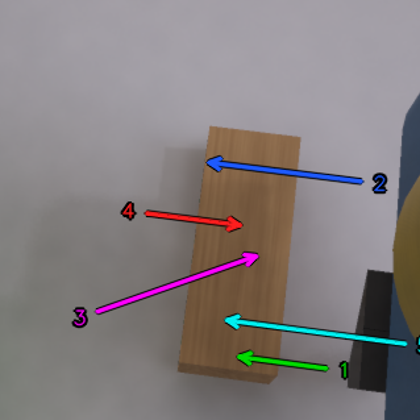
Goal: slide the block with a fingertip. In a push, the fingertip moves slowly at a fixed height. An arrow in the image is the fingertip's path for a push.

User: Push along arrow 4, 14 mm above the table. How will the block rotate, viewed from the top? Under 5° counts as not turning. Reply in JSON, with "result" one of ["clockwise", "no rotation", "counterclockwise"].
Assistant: {"result": "clockwise"}
